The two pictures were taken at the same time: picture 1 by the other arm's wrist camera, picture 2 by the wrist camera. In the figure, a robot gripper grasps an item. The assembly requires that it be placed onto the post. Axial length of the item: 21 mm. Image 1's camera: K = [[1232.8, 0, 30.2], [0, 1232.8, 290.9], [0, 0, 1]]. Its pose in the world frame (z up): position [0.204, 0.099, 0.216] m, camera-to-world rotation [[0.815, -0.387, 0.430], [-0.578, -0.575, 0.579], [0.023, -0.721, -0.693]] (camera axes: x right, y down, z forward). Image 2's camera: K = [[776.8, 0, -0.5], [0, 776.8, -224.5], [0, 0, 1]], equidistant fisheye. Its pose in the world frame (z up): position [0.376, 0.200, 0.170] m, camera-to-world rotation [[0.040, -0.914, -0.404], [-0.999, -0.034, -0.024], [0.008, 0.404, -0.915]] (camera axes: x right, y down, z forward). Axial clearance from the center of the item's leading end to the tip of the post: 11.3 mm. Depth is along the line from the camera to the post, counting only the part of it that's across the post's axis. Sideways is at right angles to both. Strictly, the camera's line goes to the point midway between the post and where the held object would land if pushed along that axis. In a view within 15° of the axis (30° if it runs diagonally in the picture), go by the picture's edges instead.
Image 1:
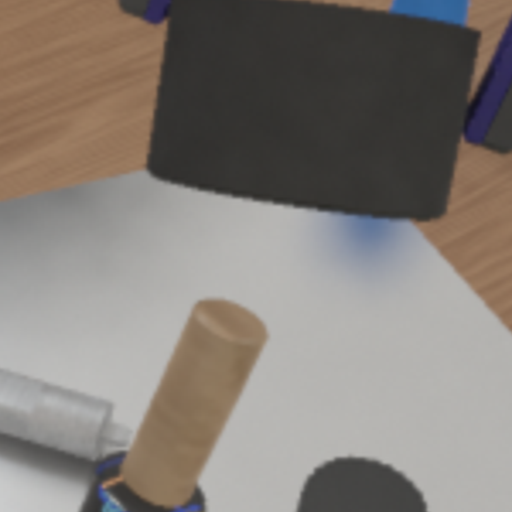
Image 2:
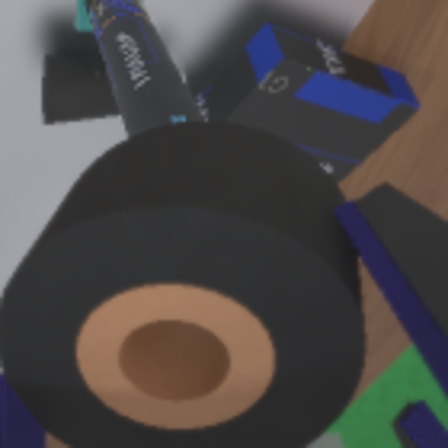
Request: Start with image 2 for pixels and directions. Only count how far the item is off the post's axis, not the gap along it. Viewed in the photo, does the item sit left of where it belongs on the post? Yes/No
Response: Yes
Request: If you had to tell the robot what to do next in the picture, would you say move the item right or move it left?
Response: I'd say move it right.
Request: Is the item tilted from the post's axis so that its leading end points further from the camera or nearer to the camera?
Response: Further
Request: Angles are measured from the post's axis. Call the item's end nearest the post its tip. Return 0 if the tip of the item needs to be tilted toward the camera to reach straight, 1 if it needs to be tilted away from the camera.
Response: 0
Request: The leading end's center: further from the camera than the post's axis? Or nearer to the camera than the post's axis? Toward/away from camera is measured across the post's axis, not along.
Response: Nearer
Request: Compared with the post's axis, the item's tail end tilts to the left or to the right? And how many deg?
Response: 17° left
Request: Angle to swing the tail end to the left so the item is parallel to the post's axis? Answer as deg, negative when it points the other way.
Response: -17
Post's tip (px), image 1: (232, 317)
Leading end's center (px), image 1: (291, 195)
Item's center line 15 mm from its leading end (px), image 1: (313, 68)
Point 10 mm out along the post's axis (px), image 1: (268, 243)
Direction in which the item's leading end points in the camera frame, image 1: [-0.13, 0.98, 0.18]
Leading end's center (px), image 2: (204, 252)
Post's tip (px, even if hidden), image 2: (224, 269)
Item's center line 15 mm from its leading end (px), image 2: (184, 325)
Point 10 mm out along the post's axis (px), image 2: (243, 313)
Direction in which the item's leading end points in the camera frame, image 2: [0.36, 0.05, 0.93]
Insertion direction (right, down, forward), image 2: [0.00, -0.03, 1.00]
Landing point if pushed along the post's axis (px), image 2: (184, 203)
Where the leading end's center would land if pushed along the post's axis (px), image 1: (254, 274)
